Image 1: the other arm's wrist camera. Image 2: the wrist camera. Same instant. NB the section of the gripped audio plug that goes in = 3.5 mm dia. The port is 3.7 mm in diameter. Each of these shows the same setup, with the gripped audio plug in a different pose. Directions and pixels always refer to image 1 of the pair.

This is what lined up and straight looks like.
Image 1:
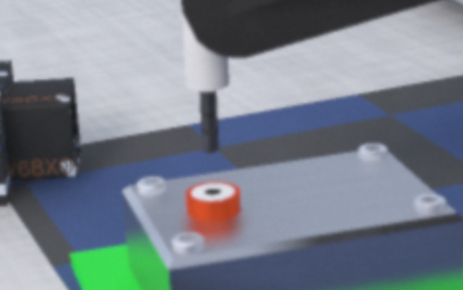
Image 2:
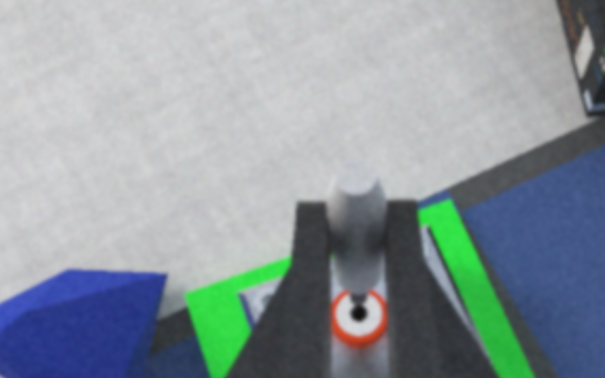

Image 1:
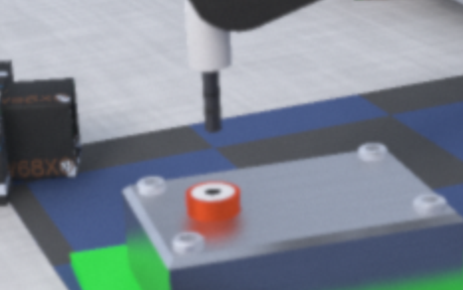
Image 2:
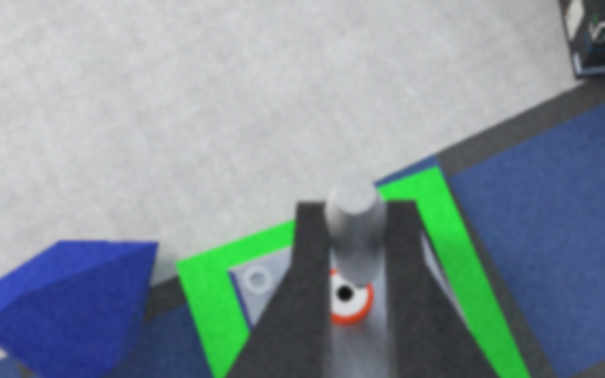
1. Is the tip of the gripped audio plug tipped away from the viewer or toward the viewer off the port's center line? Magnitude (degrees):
away, 1 degree
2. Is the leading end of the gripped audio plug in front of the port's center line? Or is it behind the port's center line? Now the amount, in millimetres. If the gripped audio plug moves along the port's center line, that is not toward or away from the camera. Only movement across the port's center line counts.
behind, 3.0 mm
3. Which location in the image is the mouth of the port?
(212,192)
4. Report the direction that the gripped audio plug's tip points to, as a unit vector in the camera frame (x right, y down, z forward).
[0.08, 0.87, 0.48]
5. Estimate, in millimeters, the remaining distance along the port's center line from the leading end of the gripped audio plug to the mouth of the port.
12.0 mm

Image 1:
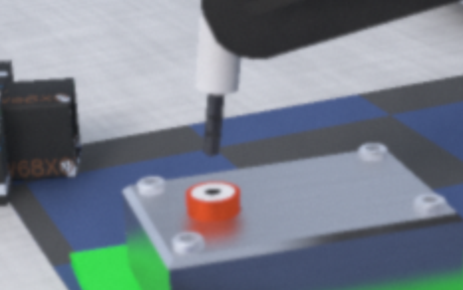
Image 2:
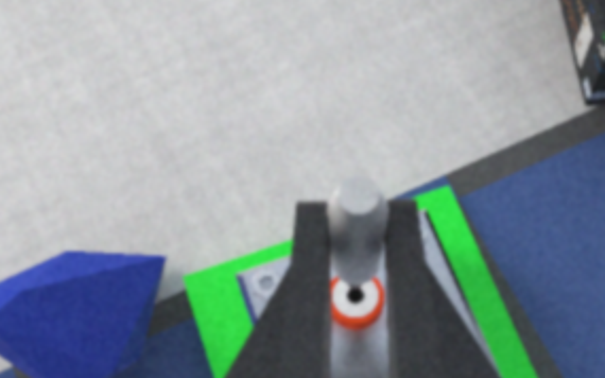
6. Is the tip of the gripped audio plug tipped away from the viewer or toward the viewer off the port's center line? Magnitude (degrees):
0 degrees
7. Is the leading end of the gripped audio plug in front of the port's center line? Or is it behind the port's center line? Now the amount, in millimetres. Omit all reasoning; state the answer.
0.0 mm
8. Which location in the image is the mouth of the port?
(212,192)
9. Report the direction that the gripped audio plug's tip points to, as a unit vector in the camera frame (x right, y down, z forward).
[-0.05, 0.88, 0.47]
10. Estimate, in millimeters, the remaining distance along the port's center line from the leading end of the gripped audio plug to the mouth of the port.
8.2 mm

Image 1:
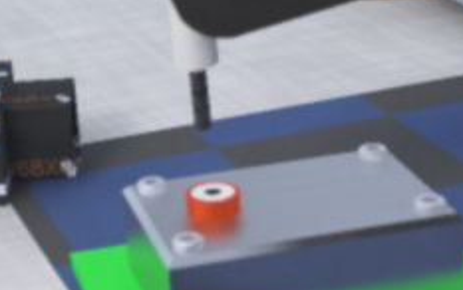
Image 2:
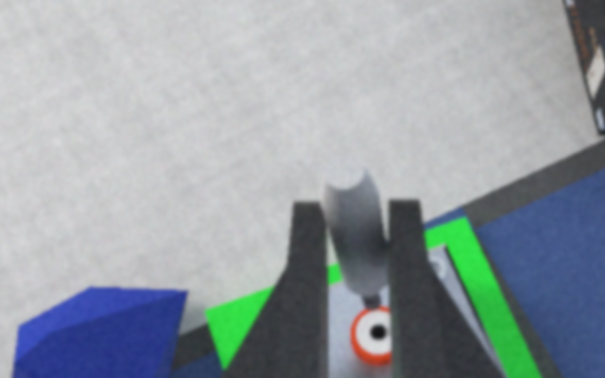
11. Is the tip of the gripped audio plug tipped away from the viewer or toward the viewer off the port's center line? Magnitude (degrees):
away, 5 degrees
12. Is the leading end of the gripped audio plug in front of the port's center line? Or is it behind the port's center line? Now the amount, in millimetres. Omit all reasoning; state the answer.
in front, 1.2 mm
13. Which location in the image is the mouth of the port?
(212,192)
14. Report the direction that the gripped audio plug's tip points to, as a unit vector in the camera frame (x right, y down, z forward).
[0.12, 0.83, 0.54]
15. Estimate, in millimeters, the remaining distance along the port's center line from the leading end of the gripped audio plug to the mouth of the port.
14.2 mm
